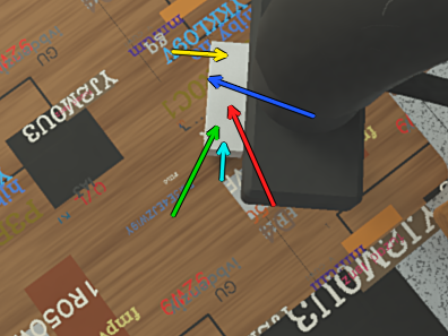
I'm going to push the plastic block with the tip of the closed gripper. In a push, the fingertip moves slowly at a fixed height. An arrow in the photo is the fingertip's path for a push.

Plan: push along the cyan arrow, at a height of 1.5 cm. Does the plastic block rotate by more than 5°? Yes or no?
No
